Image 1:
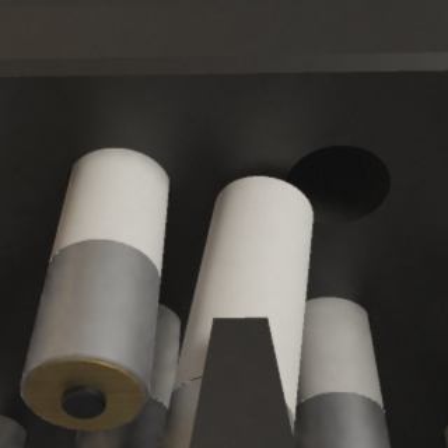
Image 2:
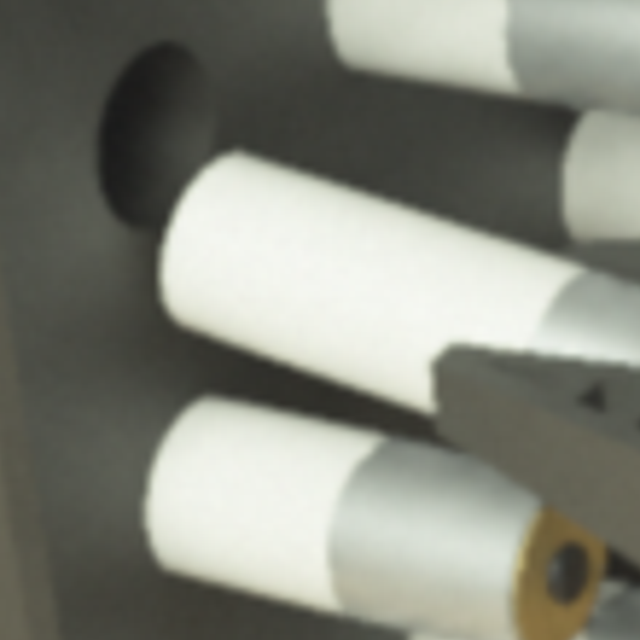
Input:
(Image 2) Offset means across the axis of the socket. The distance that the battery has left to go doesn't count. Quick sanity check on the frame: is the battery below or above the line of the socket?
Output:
Below
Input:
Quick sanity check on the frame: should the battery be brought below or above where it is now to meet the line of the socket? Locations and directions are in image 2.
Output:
Above
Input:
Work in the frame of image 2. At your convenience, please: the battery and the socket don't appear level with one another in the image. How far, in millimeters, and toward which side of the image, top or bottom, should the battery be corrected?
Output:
Toward the top, 7.1 mm
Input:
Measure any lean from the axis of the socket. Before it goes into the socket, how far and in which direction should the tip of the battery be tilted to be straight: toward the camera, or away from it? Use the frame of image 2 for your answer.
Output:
5.3° away from the camera
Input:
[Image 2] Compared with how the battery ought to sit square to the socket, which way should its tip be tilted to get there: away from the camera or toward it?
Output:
Away from the camera
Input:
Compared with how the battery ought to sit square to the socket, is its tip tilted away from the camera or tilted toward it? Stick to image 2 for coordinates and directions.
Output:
Toward it
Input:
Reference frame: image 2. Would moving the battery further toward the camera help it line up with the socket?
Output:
Yes
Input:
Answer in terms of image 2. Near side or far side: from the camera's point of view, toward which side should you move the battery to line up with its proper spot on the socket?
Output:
Near side
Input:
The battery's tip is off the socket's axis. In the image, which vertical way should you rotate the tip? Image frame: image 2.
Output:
Down
